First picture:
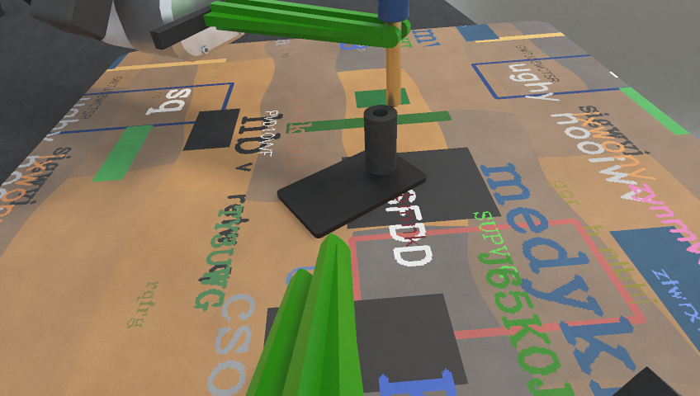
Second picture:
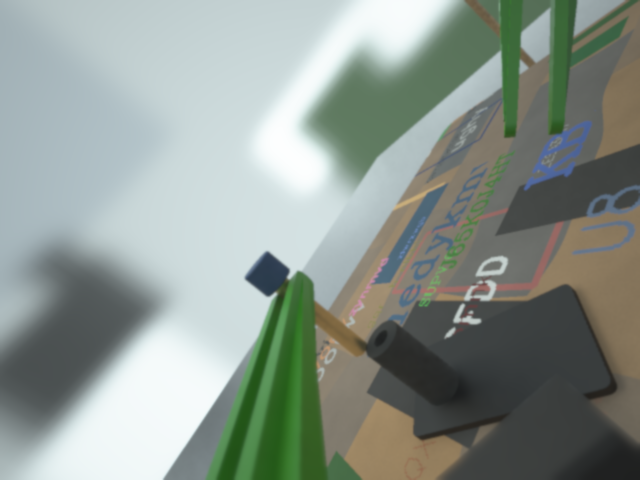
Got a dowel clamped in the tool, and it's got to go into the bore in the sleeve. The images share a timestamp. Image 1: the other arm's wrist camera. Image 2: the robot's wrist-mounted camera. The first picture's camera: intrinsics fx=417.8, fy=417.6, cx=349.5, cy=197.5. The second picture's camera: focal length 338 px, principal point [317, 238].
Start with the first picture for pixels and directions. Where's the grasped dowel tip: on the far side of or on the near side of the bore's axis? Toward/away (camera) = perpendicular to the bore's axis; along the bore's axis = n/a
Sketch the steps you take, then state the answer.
The first picture: tip at [393, 104], bore at [380, 113]
The second picture: tip at [362, 350], bore at [380, 338]
Let g be the gap along the axis, d the offset away from the first picture's camera, and s the offset to the right in the first picture
s ≈ 7.2 mm
In the first picture it looks 4.3 mm out along the axis: 0.87 g + 0.49 d - 0.01 s = 4.3
In the second picture it looks 9.0 mm across the axis (down is positive): 1.0 d + 0.1 s = 9.0
Solving: g = 0.4 mm, d = 8.3 mm
=> Far side
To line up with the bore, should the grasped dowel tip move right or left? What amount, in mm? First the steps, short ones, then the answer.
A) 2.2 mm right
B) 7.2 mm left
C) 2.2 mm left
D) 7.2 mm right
Tip at [393, 104], bore at [380, 113]
Gap along the axis ≈ 0.2 mm
Pushed straight in, it lands at [393, 105]
Its miss has a component of 13.3 px right
Scale that way ≈ 1.84 px/mm
Offset = 13.3 / 1.84 = 7.2 mm
=> B
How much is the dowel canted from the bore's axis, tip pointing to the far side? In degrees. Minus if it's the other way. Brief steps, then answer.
Tip at [393, 104]
50 mm back along its center line: [393, 10]
If it were straight, that would be at [395, 9]
The difference has a component of 0.9 px to the near side
At about 0.67 px/mm, that's 0.9 / 0.67 = 1.3 mm
Its tail end leans asin(1.3 / 50) = 1° that way, so its tip points to the far side
=> 1
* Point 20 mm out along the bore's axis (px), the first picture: [380, 78]
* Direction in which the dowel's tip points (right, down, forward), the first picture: [0.08, 0.74, 0.67]
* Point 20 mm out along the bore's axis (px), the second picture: [344, 310]
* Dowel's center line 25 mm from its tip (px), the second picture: [319, 315]
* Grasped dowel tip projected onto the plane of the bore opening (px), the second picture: [362, 351]
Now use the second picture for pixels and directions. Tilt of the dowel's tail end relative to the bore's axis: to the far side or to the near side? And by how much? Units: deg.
1° to the near side
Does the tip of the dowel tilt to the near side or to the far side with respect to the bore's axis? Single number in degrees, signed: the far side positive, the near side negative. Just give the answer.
1
